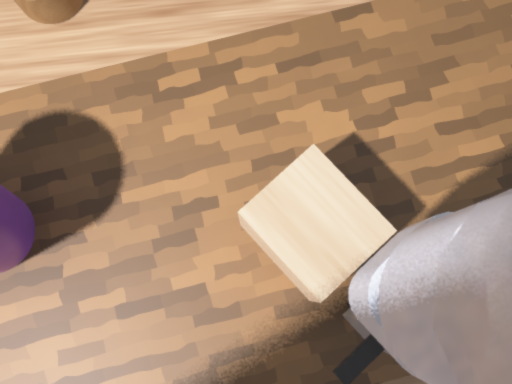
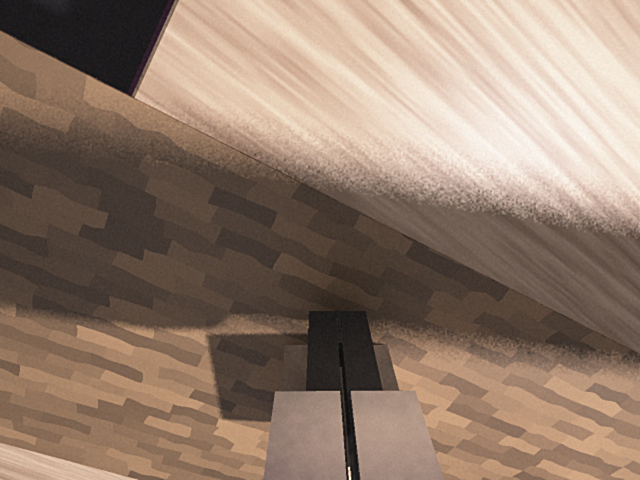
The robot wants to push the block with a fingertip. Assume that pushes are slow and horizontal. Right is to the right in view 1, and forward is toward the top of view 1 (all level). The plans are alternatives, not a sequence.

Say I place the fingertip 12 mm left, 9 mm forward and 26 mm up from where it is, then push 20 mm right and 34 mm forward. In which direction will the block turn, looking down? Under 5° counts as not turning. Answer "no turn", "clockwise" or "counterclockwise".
counterclockwise

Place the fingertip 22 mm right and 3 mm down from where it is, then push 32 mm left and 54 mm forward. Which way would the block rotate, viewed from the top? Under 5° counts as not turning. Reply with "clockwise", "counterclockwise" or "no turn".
counterclockwise

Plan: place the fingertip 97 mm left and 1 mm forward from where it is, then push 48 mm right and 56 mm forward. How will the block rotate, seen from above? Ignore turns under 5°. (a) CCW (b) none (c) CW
c
